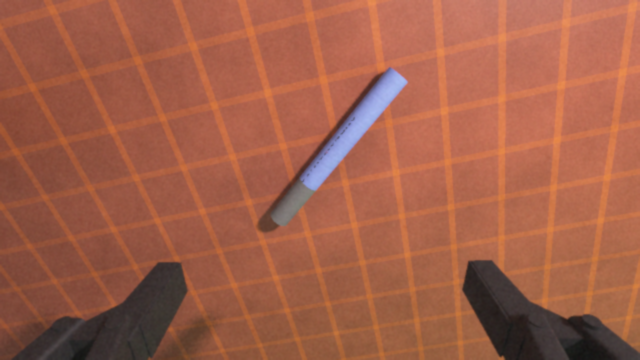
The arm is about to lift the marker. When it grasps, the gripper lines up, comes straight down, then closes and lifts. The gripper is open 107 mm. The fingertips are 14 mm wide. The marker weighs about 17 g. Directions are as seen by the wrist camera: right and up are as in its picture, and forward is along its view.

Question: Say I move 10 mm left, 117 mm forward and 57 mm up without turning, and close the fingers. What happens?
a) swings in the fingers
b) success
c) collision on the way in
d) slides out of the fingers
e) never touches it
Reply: b

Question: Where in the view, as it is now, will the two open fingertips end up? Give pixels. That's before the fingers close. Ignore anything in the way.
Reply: (236, 153) and (379, 151)

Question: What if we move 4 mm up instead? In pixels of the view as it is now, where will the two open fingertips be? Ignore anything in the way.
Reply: (184, 266) and (464, 264)
